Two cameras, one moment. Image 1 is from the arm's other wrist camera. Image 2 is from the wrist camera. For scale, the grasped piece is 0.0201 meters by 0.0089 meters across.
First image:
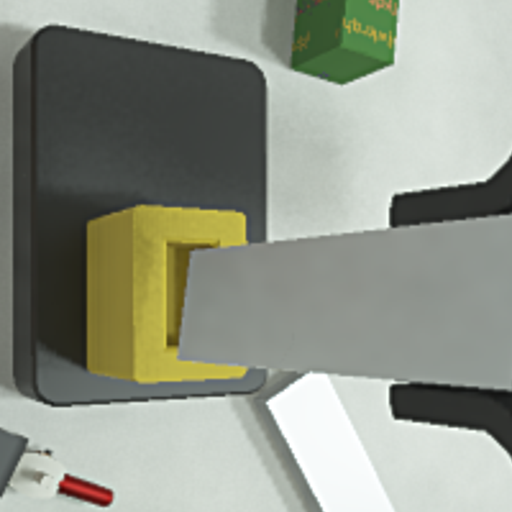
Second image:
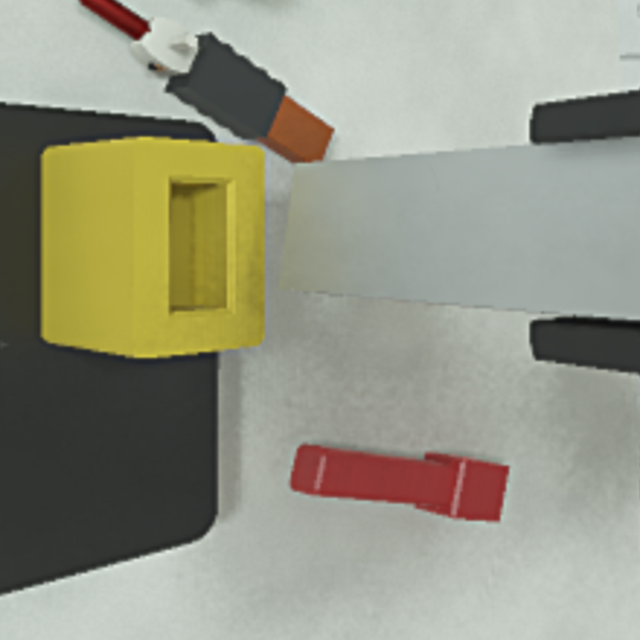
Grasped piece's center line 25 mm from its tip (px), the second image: (404,230)
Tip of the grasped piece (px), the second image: (310,229)

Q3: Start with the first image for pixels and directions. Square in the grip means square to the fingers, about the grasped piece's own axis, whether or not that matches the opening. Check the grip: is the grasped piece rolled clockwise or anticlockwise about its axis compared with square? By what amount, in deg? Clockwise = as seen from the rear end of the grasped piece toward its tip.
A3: Clockwise, 8°

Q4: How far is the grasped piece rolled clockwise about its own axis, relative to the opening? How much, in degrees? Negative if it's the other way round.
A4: 8

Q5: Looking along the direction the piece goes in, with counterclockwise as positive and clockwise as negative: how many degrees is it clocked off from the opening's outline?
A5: -8°
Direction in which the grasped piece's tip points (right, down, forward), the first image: [-0.66, 0.00, 0.75]
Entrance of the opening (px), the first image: (192,294)

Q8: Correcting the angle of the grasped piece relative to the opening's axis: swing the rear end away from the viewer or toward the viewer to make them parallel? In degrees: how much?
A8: Toward, 5°
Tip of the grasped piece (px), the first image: (205,308)
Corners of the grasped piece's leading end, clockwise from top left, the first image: (190,250), (232,259), (219,364), (176,359)
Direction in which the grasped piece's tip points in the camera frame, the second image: [-0.72, 0.00, 0.70]
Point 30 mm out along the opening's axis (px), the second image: (312,250)

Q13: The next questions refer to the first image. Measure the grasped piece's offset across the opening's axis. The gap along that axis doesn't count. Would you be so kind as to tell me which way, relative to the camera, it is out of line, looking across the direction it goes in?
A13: Toward the camera

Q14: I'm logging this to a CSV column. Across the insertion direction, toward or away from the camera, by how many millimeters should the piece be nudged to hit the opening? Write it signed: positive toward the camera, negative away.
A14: -6.3
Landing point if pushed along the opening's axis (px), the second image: (234,229)
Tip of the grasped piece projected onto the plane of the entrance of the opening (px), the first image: (163,308)

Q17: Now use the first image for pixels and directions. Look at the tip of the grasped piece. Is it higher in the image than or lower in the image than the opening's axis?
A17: Lower
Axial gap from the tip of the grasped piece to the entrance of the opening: 21.2 mm
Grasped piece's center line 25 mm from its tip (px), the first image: (279,307)
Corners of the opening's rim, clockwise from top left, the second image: (174,181), (230,184), (230,308), (173,312)
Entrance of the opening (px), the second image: (202,246)
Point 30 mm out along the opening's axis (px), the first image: (256,291)

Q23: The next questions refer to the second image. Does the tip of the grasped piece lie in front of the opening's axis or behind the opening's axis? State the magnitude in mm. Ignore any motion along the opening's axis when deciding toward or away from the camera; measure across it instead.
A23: Behind, 6.1 mm

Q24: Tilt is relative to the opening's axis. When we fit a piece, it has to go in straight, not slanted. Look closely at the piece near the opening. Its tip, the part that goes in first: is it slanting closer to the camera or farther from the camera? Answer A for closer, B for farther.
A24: B
